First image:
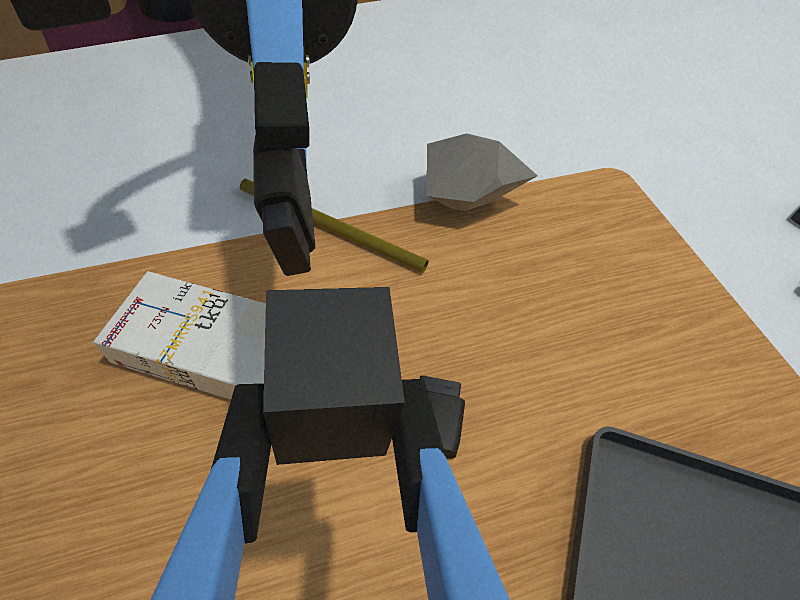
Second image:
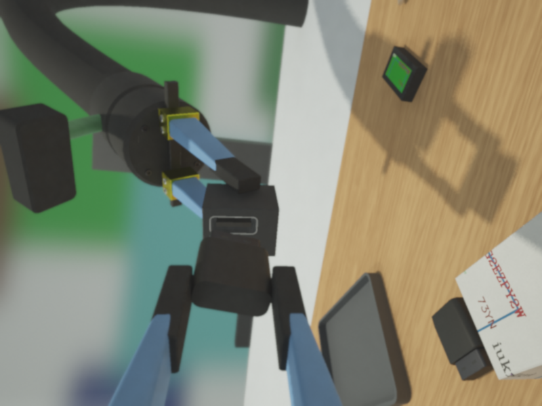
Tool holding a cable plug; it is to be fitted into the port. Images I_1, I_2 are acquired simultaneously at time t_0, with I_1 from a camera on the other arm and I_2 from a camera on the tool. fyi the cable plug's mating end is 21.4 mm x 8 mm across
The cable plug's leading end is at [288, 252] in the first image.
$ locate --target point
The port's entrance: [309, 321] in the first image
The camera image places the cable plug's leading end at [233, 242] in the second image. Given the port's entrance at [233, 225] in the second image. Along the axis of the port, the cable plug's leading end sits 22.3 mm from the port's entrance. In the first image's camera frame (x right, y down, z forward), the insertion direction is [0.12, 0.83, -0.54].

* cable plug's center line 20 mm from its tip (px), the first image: [285, 199]
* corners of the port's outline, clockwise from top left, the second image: [210, 217], [256, 218], [255, 233], [210, 232]

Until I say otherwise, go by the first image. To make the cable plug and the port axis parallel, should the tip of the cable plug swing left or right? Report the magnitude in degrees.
2.5° left

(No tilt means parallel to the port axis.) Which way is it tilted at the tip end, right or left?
right

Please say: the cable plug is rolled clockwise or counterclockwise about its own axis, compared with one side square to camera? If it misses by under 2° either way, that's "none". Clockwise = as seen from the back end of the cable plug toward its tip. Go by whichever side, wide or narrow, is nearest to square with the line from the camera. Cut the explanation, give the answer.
clockwise
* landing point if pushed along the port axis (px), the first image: [288, 323]

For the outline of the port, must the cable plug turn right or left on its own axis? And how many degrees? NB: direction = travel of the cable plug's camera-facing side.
12.7° right

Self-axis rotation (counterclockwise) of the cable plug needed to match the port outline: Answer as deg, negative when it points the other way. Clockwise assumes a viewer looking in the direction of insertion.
12.7
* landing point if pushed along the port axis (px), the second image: [234, 216]
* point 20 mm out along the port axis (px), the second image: [232, 249]
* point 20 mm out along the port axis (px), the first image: [307, 258]
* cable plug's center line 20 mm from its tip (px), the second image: [232, 270]

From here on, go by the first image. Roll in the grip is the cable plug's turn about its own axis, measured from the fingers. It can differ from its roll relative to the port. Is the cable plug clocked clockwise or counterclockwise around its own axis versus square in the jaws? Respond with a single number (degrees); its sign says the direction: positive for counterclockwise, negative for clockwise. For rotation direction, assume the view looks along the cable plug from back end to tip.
-12.7
